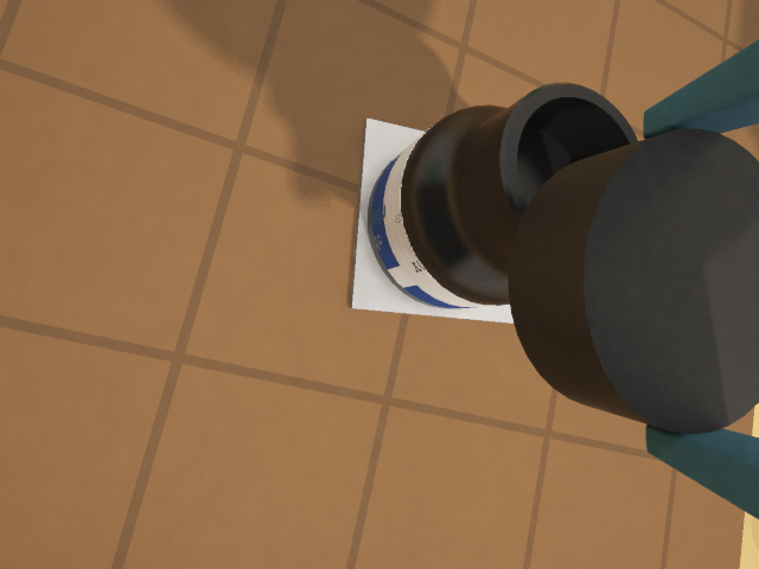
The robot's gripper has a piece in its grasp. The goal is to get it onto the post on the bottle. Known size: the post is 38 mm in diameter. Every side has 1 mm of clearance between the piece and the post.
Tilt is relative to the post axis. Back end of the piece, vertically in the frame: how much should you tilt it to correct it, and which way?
4°, up
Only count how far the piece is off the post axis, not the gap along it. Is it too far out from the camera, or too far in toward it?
Too far in toward the camera, 13 mm.
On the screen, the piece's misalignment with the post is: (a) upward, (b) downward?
(b) downward
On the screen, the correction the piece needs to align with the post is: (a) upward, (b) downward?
(a) upward
